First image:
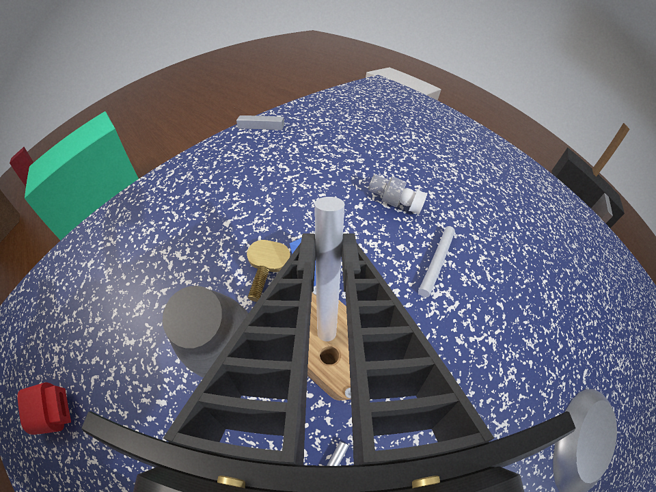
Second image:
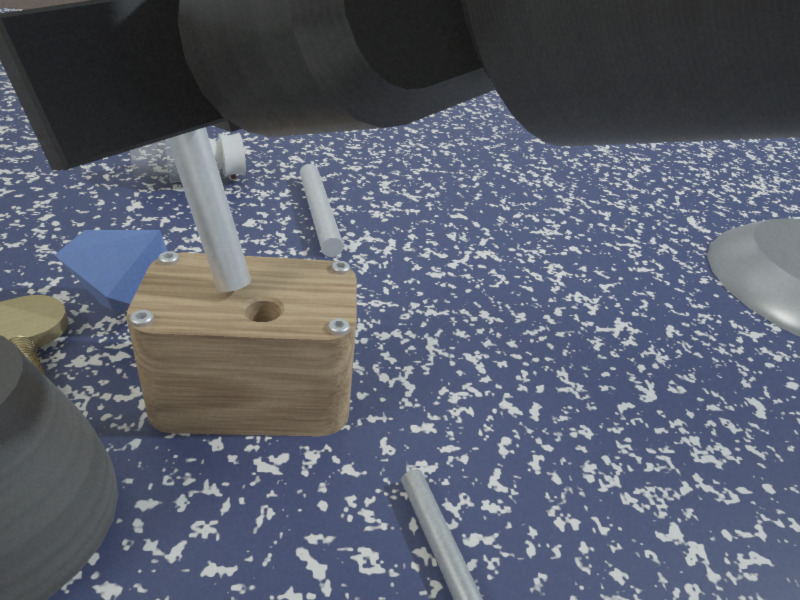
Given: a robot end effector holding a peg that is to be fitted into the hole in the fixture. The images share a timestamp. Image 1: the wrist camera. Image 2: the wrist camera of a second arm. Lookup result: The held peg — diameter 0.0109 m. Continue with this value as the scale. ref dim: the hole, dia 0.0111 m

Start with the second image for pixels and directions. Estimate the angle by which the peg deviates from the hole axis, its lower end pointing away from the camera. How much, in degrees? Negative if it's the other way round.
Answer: -13
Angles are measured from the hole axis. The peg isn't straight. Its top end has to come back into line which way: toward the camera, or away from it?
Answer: toward
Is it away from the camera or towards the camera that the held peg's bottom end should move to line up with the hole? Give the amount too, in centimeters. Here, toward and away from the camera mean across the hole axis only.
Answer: Towards, 0.9 cm
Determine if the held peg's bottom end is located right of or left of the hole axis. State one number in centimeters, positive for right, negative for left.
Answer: -0.8
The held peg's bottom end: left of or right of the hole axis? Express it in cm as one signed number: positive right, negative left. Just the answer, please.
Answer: -0.8
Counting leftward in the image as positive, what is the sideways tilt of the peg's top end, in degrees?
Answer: 12°
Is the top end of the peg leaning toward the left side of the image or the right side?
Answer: Left side
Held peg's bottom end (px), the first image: (326,333)
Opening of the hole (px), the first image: (329,355)
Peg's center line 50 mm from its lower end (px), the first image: (328,270)
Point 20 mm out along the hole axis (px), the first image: (332,347)
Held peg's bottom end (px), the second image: (234,283)
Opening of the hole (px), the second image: (263,308)
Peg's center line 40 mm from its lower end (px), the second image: (194,159)
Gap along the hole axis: 0.4 cm
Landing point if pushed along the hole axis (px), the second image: (234,292)
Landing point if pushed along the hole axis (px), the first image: (326,335)
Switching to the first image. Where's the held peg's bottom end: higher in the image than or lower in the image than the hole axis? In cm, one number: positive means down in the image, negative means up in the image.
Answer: -1.2
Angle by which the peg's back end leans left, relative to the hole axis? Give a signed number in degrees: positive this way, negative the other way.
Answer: 3
